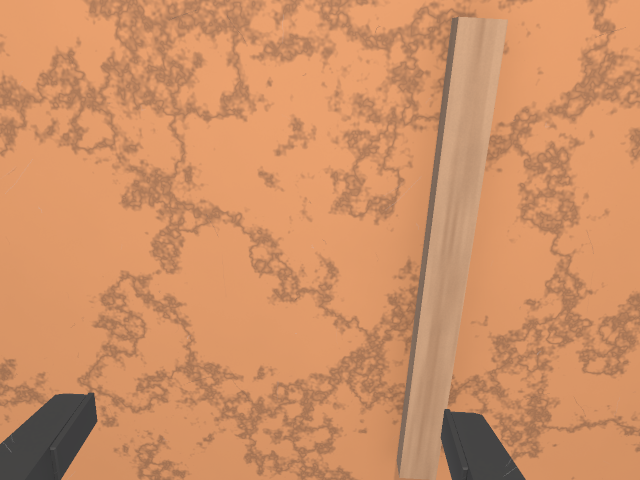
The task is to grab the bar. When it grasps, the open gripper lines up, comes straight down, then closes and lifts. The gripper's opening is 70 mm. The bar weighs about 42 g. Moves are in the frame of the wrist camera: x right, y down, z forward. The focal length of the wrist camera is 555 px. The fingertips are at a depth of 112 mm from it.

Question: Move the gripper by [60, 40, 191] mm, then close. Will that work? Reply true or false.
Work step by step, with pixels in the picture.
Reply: Open fingertips: [347, 375] and [475, 381]
Their height above the table: 4 mm
Way in: clear.
The fingers overlap it by 10 mm from their tips.
Width at the pads: 20 mm
Once gripped, the pads press on it head-on.
Weight: about 42 g
Center of mass: [442, 277], 62 mm horizontally from the middle of where it's gripped
The pads can hold that.
Answer: true

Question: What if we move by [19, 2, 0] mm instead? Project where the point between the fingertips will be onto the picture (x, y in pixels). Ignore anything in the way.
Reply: [360, 422]

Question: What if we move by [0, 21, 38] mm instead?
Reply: [281, 448]

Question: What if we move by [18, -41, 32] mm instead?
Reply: [348, 218]

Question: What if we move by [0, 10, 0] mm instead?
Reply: [268, 466]

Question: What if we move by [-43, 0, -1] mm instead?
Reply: [54, 416]

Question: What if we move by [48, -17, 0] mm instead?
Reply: [508, 330]

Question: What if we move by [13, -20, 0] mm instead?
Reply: [331, 314]
